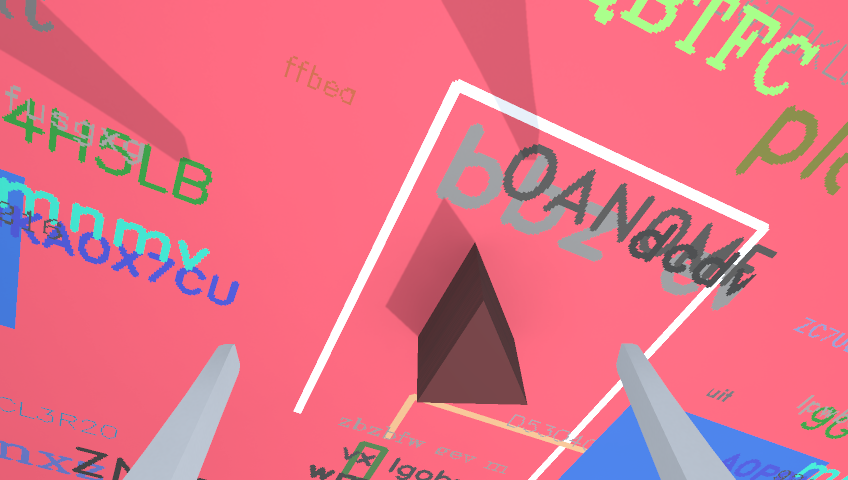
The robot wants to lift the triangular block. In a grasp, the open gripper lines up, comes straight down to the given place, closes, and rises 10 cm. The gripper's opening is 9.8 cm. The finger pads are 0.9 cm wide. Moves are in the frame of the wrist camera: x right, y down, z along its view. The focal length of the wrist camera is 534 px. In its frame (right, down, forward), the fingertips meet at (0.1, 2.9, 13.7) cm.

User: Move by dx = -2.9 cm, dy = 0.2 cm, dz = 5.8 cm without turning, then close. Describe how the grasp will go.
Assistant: A finger hits the triangular block on the way in.

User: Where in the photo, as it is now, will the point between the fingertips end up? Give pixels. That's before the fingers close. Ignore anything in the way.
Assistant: (348, 324)

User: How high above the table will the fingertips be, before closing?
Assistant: 1.0 cm
